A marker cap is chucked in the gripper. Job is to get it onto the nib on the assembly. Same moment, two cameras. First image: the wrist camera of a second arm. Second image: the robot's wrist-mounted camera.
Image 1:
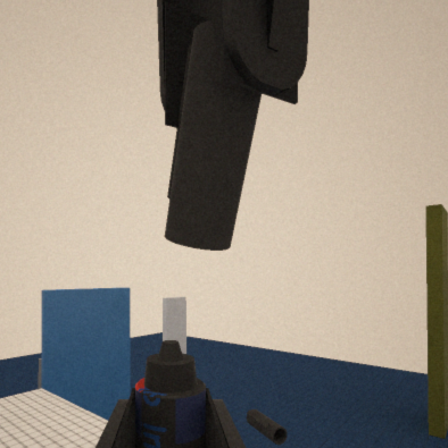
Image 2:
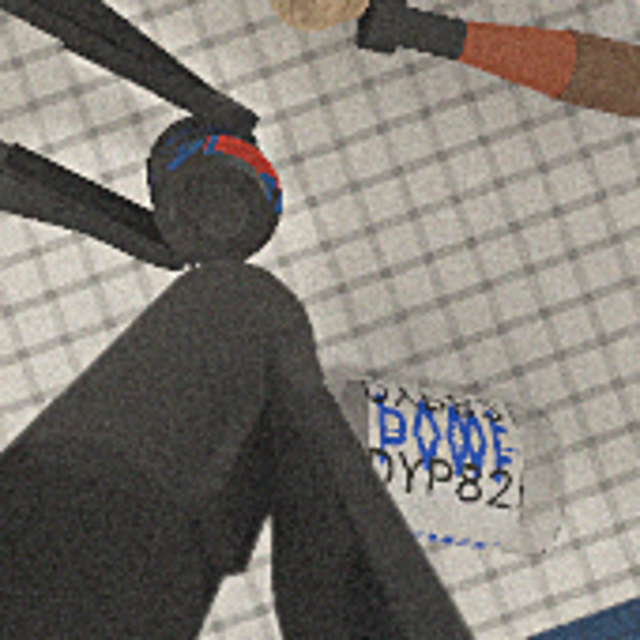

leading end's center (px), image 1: (197, 241)
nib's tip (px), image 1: (170, 341)
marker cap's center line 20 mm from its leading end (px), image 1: (209, 173)
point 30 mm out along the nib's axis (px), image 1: (170, 239)
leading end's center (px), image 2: (233, 342)
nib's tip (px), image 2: (225, 219)
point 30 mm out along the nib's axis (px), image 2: (250, 276)
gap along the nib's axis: 29.6 mm
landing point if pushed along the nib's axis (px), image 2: (211, 274)
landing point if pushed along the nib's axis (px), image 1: (197, 340)
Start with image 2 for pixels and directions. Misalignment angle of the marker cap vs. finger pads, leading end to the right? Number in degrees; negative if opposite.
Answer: 19
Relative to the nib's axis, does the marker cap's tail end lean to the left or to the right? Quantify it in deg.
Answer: left, 19 degrees
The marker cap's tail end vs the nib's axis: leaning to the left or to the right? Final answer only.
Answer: left
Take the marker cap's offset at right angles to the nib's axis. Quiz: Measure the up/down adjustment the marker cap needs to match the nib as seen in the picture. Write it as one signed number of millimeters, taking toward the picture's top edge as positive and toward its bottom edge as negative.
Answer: +7.9 mm
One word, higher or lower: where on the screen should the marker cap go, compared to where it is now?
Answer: higher
